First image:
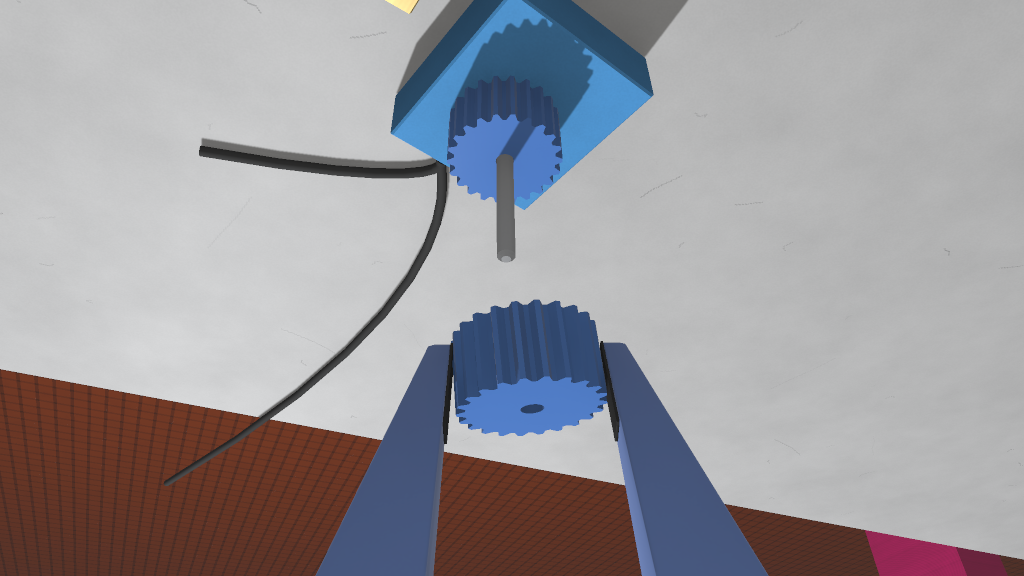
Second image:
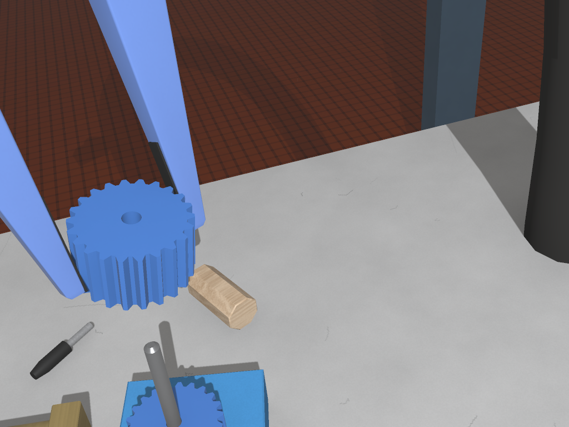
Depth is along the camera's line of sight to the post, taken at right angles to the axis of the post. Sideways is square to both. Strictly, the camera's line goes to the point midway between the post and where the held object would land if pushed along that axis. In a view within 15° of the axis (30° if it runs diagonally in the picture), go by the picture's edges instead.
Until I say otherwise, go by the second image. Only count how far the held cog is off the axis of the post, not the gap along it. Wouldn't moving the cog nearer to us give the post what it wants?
Yes
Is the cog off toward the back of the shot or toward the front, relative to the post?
Toward the back
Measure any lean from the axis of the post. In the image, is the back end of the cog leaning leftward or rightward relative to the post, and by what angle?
Rightward, 7°
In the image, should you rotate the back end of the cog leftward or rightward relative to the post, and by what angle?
Leftward, 7°
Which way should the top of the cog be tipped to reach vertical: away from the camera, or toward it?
away
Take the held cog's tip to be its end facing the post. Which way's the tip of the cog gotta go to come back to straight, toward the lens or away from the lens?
Toward
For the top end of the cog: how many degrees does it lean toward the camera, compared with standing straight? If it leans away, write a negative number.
+7°
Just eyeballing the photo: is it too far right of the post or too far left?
It's too far right.
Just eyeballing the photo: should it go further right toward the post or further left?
It should go further left.
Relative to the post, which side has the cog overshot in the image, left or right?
Right
